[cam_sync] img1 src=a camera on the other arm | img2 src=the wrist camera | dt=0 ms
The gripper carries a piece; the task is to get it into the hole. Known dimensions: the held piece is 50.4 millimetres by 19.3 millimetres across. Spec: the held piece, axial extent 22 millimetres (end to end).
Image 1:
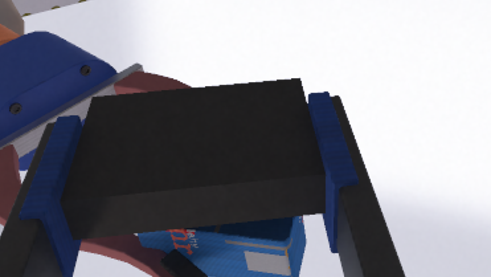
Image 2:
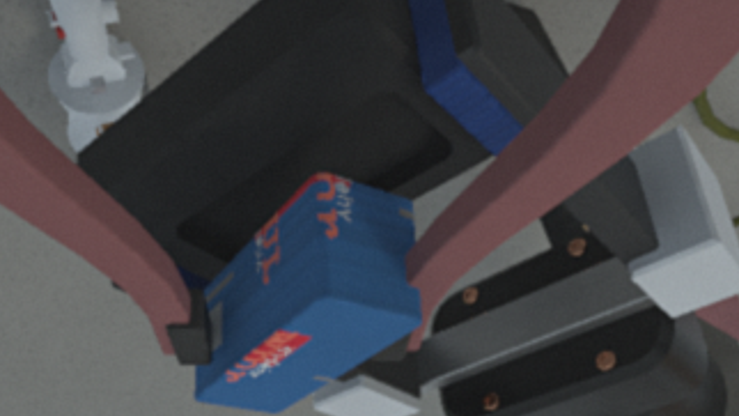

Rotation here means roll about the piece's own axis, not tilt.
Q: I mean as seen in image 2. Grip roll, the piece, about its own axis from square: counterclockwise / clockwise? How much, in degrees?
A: 29 degrees clockwise
